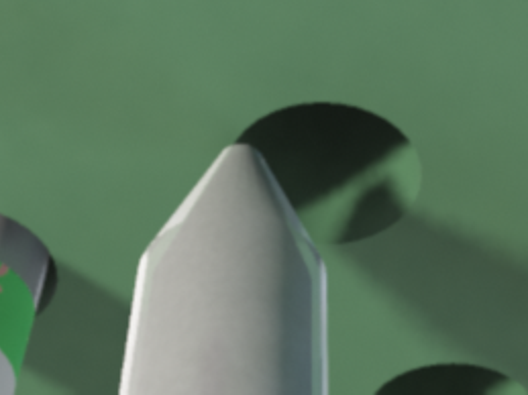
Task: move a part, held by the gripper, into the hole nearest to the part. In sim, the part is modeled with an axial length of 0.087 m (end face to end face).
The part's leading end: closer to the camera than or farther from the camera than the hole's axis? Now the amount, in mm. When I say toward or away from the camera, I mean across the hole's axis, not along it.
Closer, 3.1 mm
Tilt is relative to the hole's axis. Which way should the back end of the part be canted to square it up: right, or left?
It should be canted left.
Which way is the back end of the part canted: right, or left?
It's canted right.
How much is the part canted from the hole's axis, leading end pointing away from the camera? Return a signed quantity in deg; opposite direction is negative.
2
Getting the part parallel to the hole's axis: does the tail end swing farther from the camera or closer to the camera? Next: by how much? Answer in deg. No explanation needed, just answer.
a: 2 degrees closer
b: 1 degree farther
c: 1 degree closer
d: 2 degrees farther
d
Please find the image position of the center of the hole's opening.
(323, 175)
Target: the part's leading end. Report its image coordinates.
(241, 160)
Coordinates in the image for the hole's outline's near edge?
(330, 102)
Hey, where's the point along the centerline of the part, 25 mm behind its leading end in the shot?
(226, 365)
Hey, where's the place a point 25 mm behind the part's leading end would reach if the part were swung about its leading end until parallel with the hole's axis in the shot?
(216, 371)
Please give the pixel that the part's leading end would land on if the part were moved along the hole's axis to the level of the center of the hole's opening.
(242, 149)
